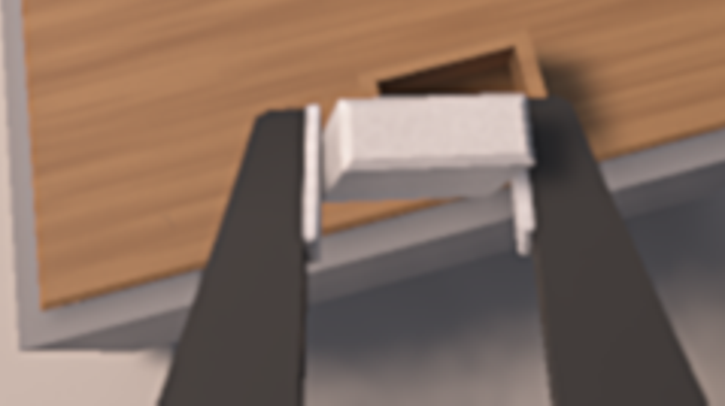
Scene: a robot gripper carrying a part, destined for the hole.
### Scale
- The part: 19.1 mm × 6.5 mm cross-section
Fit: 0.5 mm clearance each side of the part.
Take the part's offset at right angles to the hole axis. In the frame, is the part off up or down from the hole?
down
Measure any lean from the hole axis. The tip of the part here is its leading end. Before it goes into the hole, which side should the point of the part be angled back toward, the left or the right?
It should be angled back toward the right.
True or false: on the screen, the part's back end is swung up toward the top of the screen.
True
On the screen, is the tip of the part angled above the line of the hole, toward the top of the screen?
No
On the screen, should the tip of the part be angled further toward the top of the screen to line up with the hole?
Yes
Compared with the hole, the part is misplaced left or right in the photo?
Left
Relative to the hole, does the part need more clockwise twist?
No.
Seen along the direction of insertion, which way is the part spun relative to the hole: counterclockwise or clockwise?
It's spun clockwise.
